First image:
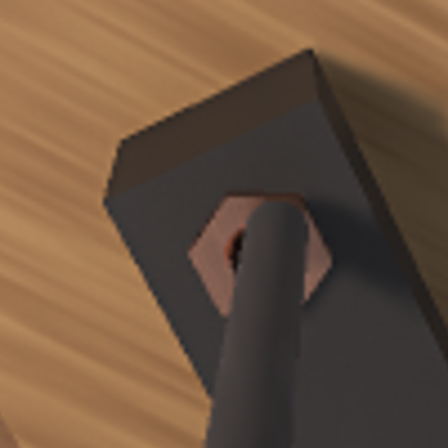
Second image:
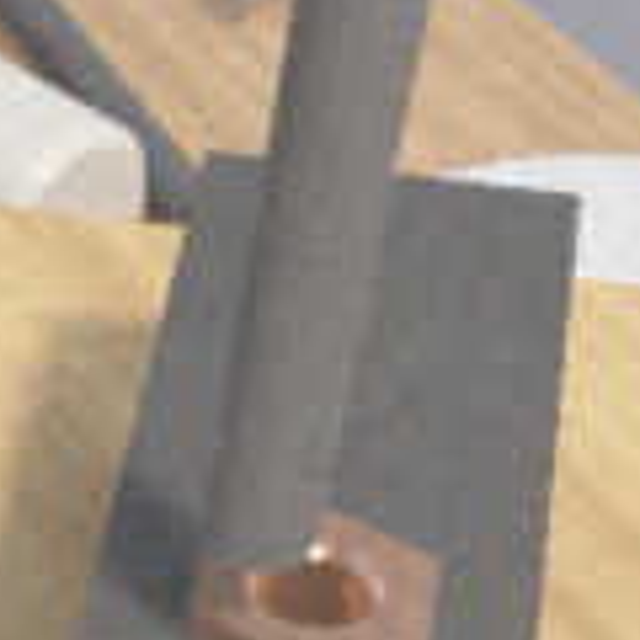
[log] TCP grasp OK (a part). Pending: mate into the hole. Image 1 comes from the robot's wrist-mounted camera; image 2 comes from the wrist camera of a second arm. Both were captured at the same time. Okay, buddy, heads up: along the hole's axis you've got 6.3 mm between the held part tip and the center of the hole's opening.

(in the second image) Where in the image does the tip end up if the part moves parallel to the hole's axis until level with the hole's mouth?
(244, 611)
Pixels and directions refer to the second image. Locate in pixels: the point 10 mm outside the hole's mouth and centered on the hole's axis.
(334, 465)
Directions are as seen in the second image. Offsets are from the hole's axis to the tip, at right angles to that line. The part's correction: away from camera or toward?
Away from the camera.
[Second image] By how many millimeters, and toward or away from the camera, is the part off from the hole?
4.1 mm toward the camera.
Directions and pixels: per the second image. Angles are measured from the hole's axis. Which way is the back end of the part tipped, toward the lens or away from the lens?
Toward the lens
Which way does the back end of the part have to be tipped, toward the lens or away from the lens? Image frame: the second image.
Away from the lens
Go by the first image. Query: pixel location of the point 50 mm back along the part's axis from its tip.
(255, 389)
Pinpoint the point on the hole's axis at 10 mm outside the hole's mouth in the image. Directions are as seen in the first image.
(260, 285)
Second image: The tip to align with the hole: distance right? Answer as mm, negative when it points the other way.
4.4
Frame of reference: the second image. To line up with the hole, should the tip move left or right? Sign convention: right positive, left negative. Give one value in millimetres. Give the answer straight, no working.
4.4
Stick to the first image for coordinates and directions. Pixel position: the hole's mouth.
(260, 258)
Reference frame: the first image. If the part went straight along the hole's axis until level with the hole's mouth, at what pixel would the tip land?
(276, 215)
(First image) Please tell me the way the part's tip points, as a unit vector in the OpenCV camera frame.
[0.07, -0.40, 0.92]
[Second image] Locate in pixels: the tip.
(255, 537)
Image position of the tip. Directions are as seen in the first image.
(277, 231)
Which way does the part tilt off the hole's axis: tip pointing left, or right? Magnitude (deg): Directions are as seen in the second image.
Left, 2.3°
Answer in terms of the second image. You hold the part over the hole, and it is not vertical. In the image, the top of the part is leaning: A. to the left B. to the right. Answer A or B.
B
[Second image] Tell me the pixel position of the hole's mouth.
(315, 584)
